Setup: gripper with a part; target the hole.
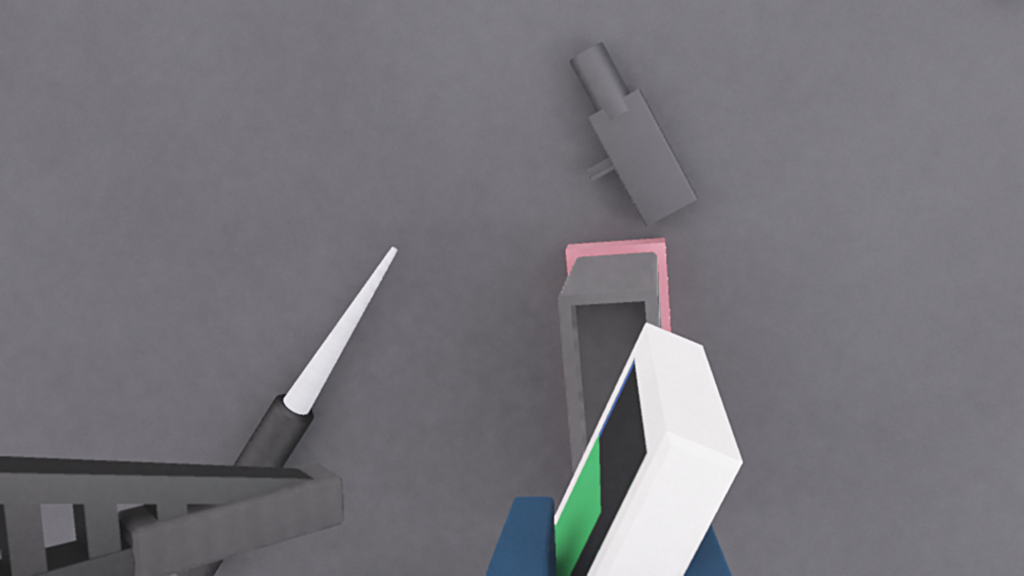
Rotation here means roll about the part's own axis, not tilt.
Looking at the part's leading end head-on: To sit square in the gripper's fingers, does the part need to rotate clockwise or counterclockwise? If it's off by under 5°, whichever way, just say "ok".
clockwise
